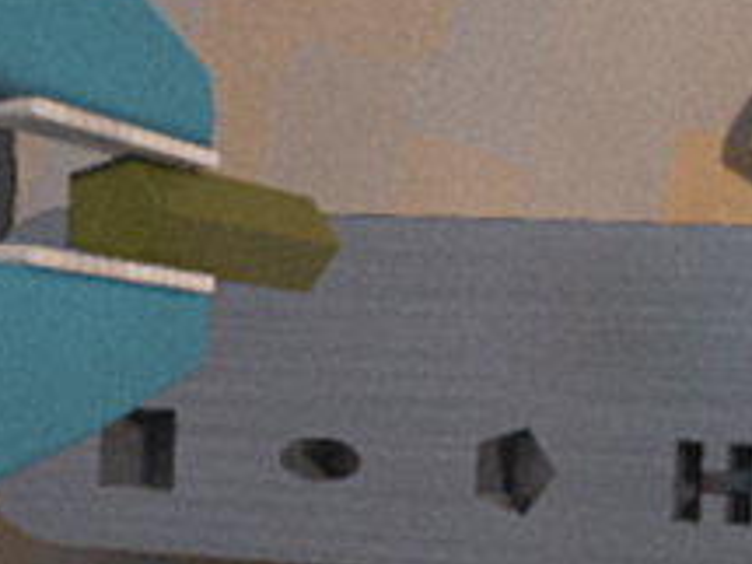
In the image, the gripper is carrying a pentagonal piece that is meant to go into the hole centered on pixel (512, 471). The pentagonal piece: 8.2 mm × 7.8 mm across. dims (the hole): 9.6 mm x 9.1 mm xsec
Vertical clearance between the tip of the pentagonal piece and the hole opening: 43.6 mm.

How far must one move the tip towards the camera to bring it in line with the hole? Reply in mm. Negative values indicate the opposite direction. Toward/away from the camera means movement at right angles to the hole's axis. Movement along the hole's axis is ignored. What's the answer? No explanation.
7.1

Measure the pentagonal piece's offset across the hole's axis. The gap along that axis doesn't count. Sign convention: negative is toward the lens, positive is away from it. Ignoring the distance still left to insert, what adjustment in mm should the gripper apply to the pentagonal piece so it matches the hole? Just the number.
-7.1

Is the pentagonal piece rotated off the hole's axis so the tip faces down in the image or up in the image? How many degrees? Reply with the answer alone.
1° up

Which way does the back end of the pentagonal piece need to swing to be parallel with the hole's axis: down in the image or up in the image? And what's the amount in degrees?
1° up

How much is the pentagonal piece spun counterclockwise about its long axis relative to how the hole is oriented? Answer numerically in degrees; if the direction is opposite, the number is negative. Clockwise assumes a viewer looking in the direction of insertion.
0

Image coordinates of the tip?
[296, 245]

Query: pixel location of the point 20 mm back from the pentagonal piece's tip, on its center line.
[185, 224]

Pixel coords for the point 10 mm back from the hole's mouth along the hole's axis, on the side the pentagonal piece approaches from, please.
[482, 472]

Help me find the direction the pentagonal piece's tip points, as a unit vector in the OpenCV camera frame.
[0.25, -0.05, 0.97]

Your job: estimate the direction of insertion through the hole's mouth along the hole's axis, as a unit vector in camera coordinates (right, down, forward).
[0.24, -0.03, 0.97]

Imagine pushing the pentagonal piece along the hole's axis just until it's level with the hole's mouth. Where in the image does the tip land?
[464, 283]

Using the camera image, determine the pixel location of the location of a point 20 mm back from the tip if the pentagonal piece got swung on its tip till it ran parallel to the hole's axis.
[186, 220]
